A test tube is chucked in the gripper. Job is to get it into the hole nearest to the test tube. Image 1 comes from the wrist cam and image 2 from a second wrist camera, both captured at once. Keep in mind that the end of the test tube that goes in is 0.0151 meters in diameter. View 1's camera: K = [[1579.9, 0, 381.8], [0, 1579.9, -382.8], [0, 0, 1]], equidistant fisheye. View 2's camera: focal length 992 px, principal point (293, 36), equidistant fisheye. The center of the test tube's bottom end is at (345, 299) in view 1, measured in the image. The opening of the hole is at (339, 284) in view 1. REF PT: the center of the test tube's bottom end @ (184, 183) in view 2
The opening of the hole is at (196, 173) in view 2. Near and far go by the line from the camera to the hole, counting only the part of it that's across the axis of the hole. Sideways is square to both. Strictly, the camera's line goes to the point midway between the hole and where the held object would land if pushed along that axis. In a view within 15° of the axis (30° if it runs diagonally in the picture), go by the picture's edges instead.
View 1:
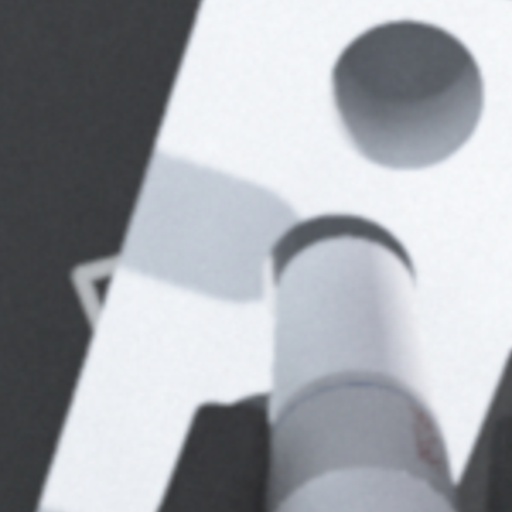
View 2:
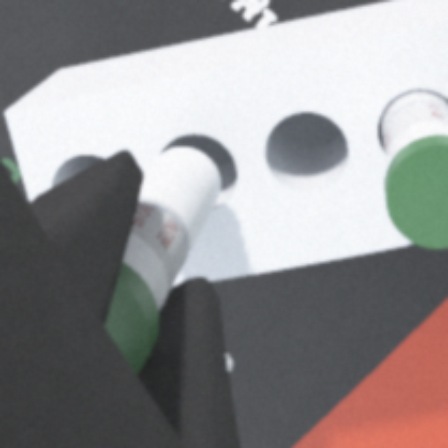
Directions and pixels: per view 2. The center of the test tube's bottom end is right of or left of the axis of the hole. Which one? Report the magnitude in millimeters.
Left, 1.3 mm
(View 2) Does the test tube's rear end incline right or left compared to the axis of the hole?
Left
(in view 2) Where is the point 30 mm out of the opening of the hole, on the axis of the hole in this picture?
(173, 224)
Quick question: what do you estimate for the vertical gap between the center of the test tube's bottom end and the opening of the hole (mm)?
7.4 mm
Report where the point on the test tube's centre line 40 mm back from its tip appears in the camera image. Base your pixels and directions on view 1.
(357, 461)
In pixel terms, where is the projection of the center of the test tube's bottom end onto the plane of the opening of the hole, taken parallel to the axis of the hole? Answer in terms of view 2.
(189, 172)
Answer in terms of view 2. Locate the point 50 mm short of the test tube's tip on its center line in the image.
(127, 266)
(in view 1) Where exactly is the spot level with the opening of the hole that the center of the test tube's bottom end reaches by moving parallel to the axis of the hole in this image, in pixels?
(347, 276)
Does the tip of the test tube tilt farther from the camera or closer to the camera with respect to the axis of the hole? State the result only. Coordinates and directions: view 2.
Farther
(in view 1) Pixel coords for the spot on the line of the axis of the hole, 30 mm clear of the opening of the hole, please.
(325, 389)
